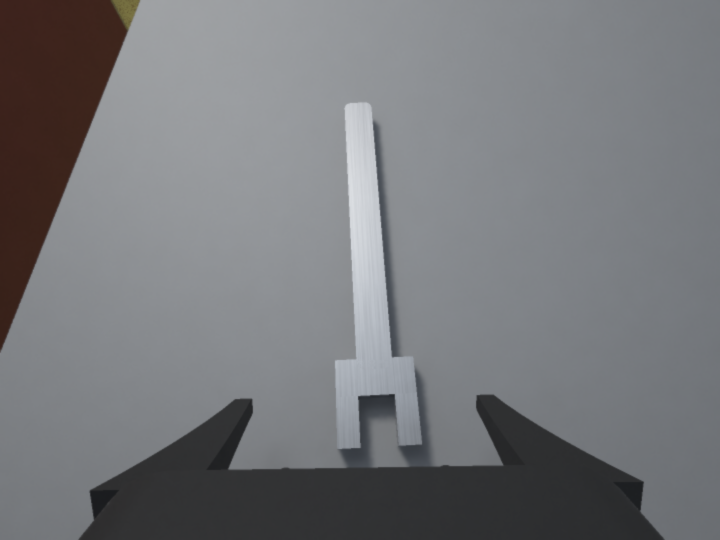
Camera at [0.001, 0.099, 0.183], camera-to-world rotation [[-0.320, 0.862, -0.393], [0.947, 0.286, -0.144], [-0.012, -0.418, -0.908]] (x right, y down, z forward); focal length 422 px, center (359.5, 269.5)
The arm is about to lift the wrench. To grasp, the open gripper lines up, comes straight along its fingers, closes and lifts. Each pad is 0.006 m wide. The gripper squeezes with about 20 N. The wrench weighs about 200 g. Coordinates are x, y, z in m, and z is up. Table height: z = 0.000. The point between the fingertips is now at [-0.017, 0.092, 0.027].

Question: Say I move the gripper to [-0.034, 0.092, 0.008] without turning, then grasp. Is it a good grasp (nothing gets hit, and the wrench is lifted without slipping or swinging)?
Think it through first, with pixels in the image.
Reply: Open fingertips: [281, 369] and [473, 366]
Their height above the table: 0.008 m
Way in: clear.
The fingers overlap it by 0.003 m from their tips.
Width at the pads: 0.031 m
Once gripped, the pads press on it head-on.
Weight: about 200 g
Center of mass: [367, 262]
The pads can hold that.
Answer: Yes.
